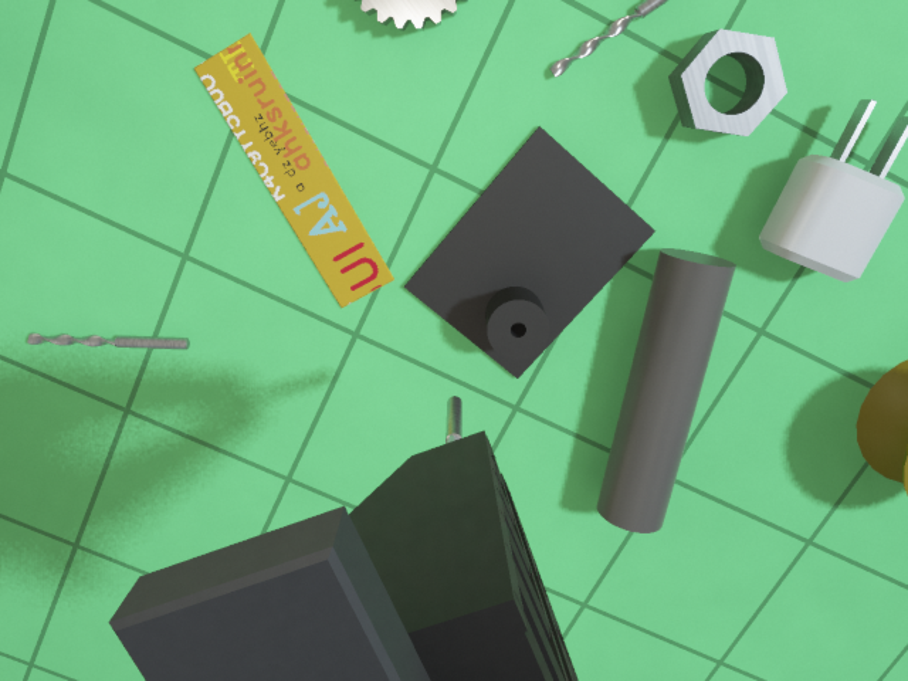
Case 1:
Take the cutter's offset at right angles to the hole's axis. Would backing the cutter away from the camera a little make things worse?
Yes
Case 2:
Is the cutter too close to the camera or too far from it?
Too far
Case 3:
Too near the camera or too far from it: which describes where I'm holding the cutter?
Too far from it.
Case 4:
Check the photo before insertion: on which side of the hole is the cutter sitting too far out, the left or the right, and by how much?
The left, 19 mm
